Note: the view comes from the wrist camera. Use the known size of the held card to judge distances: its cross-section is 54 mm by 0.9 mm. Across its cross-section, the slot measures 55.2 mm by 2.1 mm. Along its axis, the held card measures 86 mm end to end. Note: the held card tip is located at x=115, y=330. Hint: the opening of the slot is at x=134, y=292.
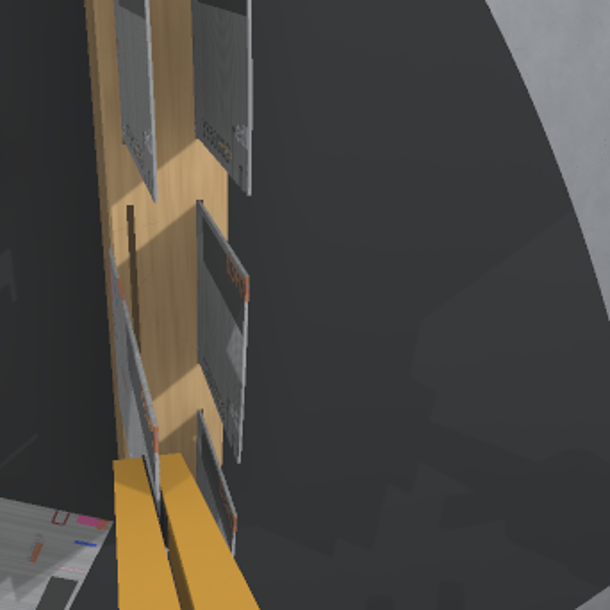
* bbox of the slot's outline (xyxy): [126, 205, 141, 369]
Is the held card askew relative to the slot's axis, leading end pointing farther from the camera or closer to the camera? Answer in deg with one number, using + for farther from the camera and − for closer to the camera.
0.0
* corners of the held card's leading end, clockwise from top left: x=108, y=253, x=111, y=253, x=121, y=399, x=118, y=399
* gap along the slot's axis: 1 mm
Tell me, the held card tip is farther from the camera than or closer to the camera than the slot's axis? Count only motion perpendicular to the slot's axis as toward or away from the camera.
farther
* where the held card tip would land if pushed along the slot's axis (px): x=115, y=328
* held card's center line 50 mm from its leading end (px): x=137, y=427
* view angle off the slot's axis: 26.9°
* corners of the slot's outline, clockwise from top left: x=126, y=206, x=133, y=205, x=141, y=368, x=135, y=369
